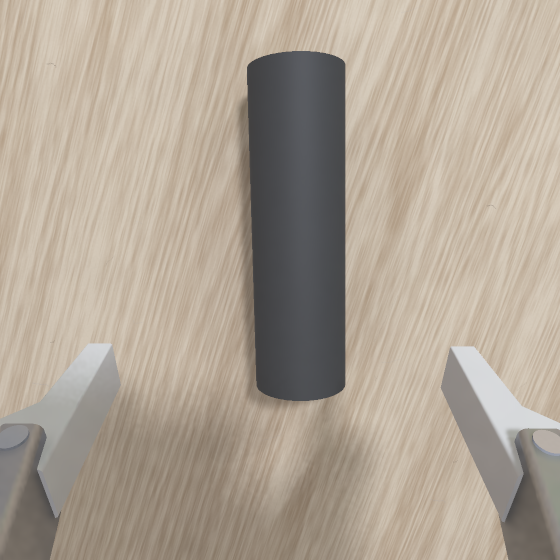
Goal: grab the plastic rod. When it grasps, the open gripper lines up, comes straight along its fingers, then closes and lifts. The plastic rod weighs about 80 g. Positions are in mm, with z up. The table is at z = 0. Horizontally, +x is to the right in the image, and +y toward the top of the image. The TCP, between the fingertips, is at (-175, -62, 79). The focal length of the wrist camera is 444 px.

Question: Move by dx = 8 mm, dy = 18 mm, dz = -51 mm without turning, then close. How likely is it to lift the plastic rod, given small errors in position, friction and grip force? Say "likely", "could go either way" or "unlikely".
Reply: could go either way

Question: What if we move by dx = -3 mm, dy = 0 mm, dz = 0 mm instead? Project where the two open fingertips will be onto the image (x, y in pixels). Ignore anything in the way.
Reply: (103, 365) and (432, 368)

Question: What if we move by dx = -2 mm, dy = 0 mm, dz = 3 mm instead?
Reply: (102, 371) and (442, 374)

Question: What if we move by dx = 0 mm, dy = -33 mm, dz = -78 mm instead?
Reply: (192, 379) and (369, 381)

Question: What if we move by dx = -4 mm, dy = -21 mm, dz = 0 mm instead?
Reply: (105, 456) and (423, 459)
